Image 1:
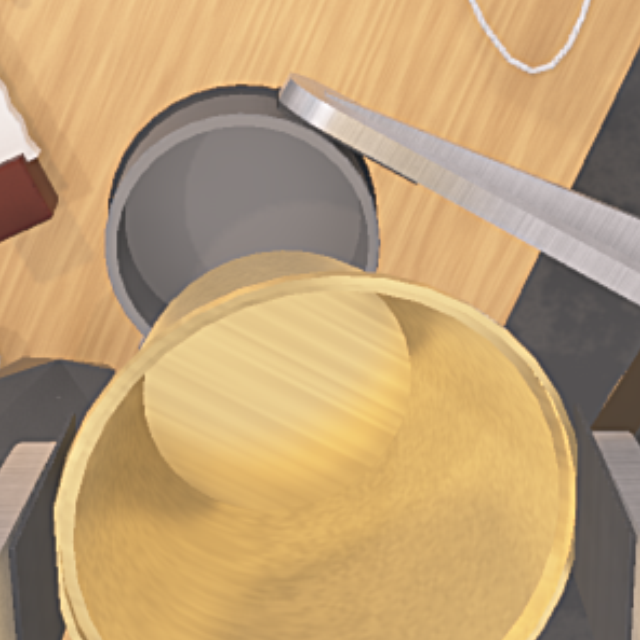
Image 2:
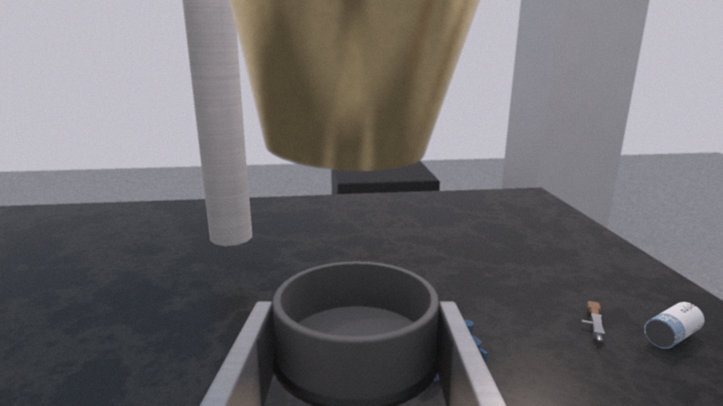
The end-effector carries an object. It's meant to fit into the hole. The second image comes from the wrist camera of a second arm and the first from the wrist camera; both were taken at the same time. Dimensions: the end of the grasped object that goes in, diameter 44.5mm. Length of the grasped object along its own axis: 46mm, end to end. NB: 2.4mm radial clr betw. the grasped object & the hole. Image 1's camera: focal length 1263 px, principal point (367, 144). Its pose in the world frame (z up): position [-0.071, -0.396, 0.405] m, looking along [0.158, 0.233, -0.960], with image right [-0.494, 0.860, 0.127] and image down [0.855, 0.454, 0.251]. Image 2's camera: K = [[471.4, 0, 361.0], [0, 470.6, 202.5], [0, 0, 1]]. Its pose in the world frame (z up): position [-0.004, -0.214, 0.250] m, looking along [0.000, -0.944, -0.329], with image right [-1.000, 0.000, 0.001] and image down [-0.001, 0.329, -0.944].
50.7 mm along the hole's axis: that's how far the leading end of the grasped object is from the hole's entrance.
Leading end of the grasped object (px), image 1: (279, 384)
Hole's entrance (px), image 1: (243, 247)
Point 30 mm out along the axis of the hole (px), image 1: (243, 302)
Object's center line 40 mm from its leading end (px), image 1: (320, 509)
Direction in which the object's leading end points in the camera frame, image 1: [-0.20, -0.22, 0.96]
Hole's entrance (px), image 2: (355, 294)
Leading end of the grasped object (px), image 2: (345, 145)
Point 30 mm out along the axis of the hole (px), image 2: (355, 207)
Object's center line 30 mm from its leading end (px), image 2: (351, 32)
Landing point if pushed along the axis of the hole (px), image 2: (347, 306)
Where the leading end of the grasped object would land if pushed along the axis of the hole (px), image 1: (272, 276)

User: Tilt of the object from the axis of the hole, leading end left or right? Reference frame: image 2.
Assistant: Left

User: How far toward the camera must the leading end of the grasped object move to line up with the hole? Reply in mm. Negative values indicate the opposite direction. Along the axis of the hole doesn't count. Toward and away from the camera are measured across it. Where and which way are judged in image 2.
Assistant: -8

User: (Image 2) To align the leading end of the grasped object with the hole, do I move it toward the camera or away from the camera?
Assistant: Away

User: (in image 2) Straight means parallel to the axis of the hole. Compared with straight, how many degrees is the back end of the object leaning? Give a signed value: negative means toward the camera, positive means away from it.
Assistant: -5°

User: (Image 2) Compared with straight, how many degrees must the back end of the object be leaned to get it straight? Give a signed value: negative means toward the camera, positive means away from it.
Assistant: +5°
